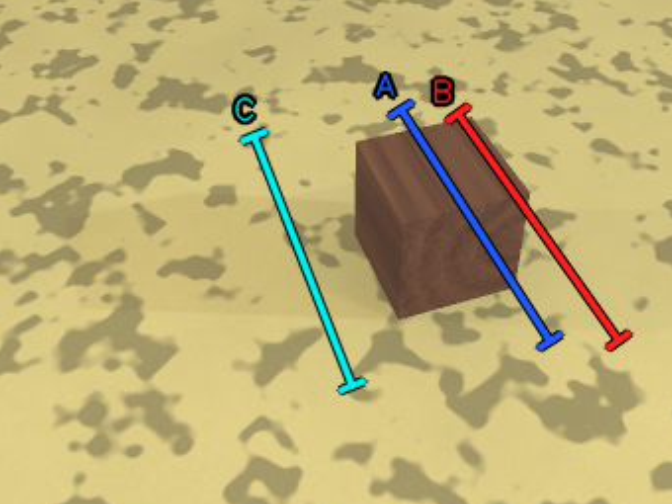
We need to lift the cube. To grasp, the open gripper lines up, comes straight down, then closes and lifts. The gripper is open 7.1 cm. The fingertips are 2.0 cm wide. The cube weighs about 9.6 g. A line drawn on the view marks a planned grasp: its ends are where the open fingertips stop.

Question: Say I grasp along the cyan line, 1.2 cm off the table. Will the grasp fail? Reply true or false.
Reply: true
